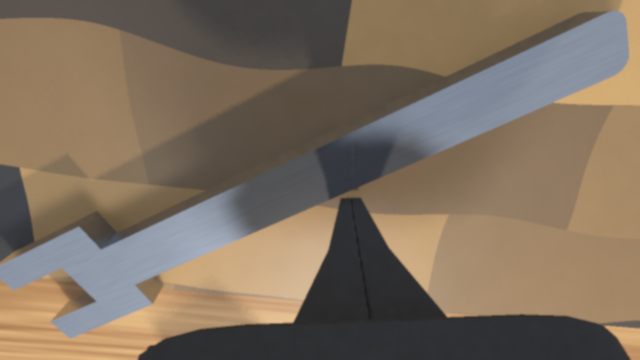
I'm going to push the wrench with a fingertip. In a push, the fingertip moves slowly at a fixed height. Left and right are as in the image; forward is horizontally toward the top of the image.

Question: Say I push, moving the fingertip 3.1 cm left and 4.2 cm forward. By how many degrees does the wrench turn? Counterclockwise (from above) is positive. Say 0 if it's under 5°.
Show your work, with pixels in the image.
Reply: The push goes from (349, 205) to (241, 69).
In the image, it goes mostly up.
The center of mass is at (255, 199).
The push's line passes right of the center of mass.
Pushing up, right of the center of mass, turns it counterclockwise.
Answer: 29

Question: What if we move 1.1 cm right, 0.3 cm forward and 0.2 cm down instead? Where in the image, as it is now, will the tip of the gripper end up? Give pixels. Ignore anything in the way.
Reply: (381, 194)
